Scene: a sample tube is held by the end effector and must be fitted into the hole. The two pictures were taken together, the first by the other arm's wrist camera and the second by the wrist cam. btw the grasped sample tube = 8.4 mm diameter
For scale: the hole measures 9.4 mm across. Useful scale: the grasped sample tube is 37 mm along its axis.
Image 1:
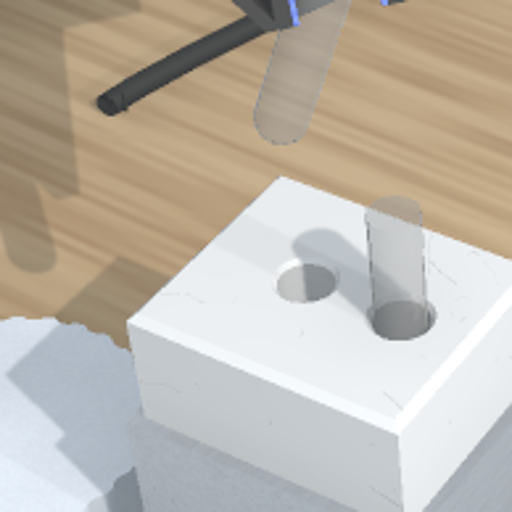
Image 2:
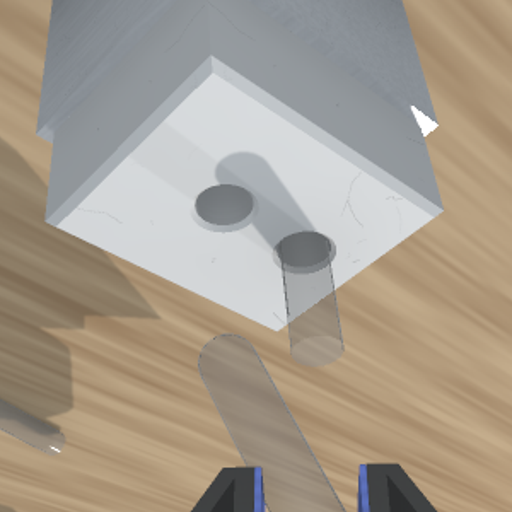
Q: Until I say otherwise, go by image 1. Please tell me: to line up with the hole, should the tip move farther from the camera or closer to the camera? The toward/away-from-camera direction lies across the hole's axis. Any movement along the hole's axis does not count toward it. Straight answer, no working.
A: Closer

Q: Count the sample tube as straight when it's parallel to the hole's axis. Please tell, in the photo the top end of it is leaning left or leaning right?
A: right

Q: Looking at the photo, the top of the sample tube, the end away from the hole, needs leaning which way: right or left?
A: left

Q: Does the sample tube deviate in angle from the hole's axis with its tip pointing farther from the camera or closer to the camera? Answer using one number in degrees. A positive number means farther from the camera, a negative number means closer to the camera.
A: -1
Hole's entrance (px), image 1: (305, 279)
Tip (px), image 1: (274, 139)
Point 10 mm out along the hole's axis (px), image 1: (300, 231)
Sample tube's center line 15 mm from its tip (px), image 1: (301, 56)
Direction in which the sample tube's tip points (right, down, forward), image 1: [-0.32, 0.72, 0.61]
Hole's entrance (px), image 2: (224, 209)
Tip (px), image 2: (216, 341)
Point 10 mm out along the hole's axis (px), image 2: (227, 255)
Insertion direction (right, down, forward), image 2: [-0.10, -0.76, 0.64]
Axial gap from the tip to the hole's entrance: 27 mm
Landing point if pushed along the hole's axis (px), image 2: (209, 203)
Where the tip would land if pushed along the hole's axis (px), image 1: (290, 276)

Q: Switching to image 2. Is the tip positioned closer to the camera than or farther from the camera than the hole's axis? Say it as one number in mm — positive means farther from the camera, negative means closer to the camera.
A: -1

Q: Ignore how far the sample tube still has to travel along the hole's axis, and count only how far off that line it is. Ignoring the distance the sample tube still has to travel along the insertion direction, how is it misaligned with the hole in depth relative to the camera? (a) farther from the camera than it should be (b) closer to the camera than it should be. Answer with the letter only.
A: b
